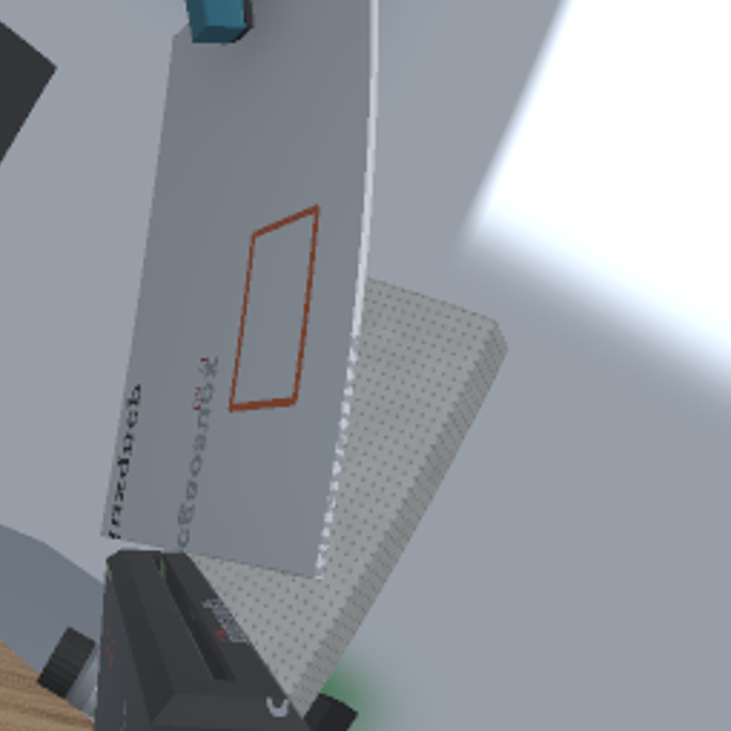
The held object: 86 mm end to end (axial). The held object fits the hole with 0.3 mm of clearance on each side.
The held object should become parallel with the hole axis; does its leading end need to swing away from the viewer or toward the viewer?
Away
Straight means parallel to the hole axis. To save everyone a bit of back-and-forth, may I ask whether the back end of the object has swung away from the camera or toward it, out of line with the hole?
Away
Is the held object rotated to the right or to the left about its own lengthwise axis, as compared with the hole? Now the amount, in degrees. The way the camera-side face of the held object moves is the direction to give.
18 degrees right
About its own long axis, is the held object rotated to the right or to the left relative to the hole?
Right
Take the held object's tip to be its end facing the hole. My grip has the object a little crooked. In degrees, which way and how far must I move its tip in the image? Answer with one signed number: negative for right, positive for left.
-5°
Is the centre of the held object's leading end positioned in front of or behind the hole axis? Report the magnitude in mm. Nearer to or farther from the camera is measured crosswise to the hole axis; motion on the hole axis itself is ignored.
0.1 mm in front
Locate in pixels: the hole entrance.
[182, 600]
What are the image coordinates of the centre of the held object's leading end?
[185, 552]
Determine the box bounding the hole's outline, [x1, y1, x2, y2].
[152, 555, 229, 675]
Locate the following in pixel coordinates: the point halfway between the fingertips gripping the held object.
[265, 37]
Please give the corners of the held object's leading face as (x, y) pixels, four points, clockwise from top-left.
[103, 536], [109, 537], [305, 577], [312, 579]
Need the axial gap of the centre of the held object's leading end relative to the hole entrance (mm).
6.0
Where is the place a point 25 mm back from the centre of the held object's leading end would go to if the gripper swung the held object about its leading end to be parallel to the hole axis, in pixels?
[199, 343]
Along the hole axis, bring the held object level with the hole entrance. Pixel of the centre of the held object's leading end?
[181, 600]
